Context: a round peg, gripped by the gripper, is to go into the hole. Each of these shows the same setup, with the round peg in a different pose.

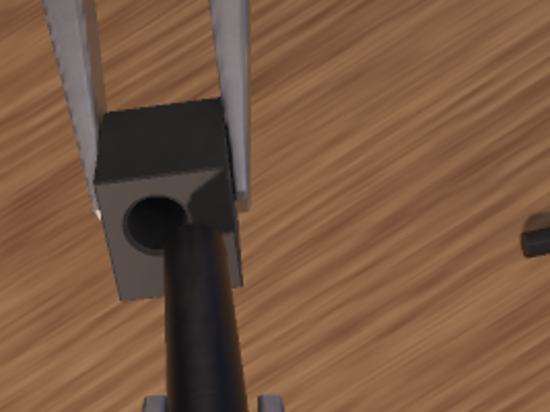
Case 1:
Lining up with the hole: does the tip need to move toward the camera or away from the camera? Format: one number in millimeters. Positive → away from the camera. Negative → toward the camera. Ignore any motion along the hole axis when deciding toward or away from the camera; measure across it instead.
0.8
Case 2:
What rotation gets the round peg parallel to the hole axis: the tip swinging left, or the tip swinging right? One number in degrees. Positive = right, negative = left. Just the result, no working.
2
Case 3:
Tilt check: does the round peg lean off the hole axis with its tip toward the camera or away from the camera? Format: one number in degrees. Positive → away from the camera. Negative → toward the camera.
5
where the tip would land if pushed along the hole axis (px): (194, 223)

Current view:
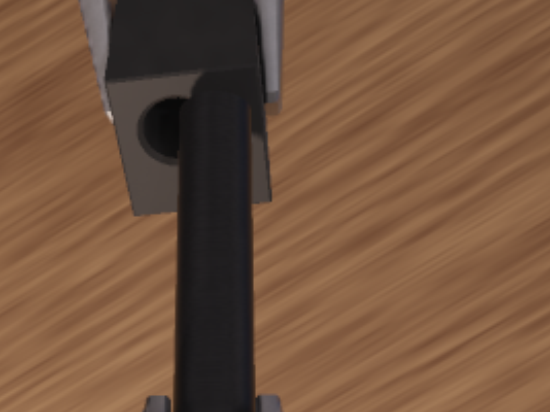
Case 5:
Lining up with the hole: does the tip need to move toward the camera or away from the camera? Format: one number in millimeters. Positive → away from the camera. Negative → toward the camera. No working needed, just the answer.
6.3
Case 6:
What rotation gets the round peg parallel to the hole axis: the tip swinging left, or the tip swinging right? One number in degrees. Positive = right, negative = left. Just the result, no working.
0
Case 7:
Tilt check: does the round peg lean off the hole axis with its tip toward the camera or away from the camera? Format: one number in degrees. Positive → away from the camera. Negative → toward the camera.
-22
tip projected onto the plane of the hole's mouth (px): (215, 101)

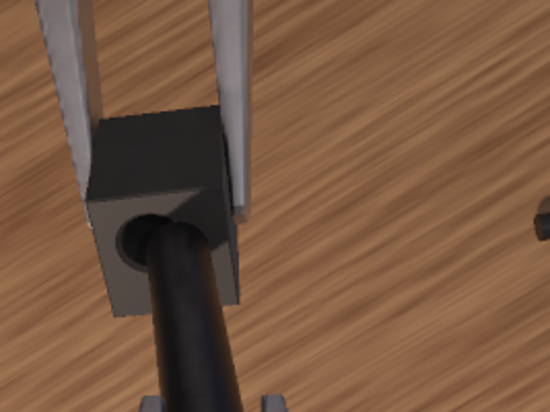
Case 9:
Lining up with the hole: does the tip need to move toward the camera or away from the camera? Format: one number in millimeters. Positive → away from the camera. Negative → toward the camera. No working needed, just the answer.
1.3
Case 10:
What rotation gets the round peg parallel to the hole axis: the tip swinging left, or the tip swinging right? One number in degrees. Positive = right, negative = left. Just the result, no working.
5
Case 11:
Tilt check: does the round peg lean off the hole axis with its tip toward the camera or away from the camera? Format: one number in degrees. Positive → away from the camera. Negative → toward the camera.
8
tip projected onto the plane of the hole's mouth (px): (178, 240)

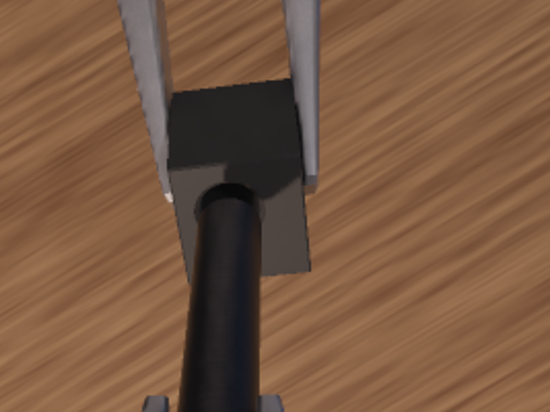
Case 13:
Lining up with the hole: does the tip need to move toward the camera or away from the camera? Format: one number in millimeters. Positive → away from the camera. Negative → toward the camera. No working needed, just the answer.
4.7
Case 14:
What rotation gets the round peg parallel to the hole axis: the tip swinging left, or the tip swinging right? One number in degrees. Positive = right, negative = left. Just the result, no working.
-2
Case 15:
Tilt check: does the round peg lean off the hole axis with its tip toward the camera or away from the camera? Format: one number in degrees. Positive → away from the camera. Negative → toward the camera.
3
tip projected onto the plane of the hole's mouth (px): (228, 192)

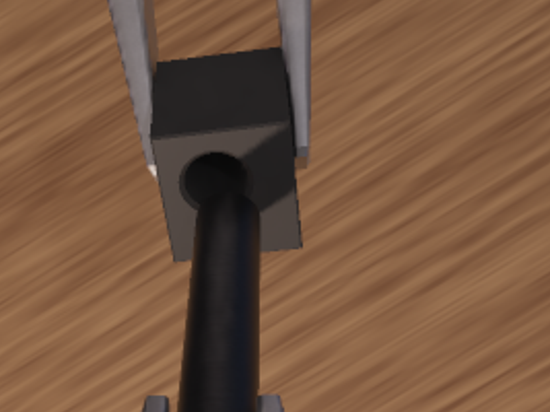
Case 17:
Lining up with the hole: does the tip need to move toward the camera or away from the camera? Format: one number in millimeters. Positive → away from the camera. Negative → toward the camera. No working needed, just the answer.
-3.7
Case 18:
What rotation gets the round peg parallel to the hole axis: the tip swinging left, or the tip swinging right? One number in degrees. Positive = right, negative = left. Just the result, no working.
-2
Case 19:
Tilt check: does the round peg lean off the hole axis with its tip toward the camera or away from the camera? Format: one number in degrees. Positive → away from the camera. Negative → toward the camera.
1
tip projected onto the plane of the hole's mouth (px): (227, 200)

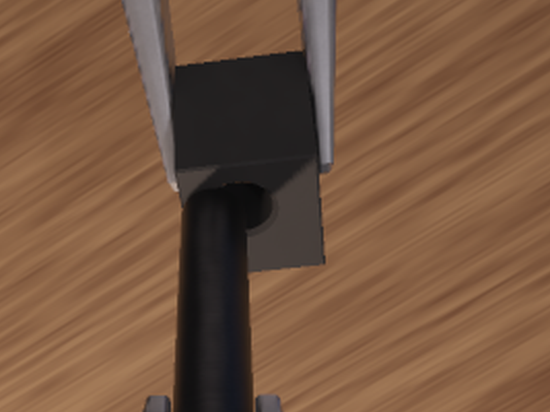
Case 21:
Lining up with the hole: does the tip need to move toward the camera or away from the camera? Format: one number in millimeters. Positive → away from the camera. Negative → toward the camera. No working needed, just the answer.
0.6
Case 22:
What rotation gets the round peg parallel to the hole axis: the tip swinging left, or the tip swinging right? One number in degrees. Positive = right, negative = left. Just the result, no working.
-1
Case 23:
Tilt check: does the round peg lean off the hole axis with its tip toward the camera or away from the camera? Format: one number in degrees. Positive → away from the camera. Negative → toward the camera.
10
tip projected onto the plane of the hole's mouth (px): (213, 209)

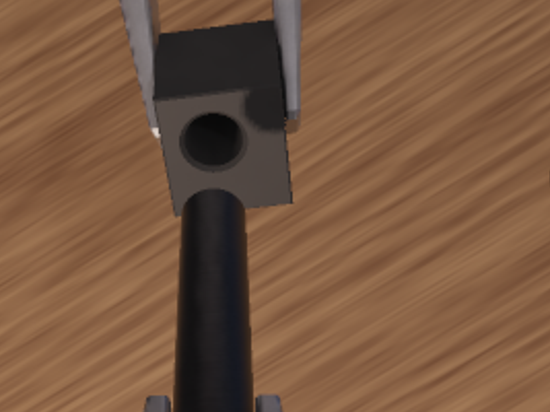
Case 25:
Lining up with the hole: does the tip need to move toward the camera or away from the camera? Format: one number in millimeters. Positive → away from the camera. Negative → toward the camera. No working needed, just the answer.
0.0
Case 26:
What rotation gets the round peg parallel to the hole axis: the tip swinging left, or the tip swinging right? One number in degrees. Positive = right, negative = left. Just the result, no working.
0
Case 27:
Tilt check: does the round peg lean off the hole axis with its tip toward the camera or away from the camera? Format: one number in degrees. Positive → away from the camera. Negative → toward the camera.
0
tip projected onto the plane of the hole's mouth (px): (213, 142)

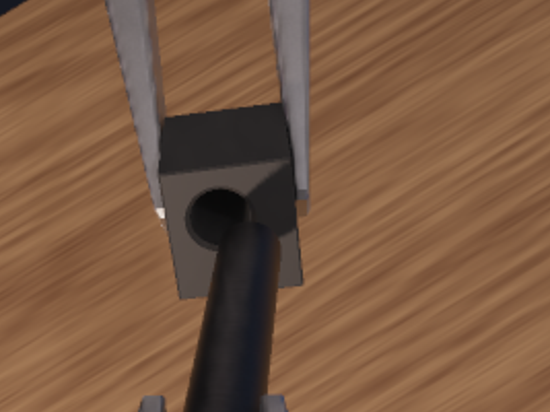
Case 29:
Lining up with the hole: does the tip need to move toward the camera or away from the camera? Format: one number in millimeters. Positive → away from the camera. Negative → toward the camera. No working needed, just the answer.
-1.5
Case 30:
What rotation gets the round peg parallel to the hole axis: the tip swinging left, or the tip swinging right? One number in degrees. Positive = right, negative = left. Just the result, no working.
-6
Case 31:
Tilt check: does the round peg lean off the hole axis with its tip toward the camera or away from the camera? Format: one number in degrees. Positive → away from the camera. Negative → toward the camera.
0
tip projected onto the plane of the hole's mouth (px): (248, 225)
